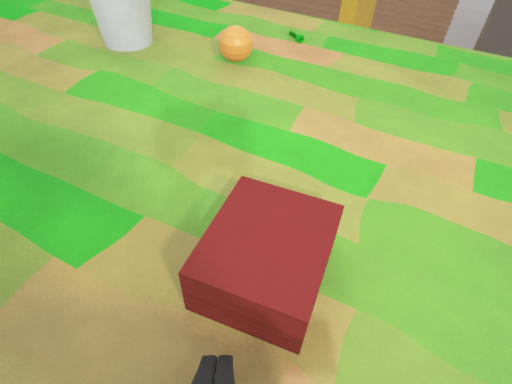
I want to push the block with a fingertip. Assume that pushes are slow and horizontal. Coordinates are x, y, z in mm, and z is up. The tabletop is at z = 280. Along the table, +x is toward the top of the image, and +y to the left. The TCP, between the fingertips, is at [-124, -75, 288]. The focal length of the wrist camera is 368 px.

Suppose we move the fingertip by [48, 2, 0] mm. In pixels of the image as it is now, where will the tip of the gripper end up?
[221, 274]

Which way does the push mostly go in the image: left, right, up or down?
up

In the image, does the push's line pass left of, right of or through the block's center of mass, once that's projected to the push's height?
Left of it

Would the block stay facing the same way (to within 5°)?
No.
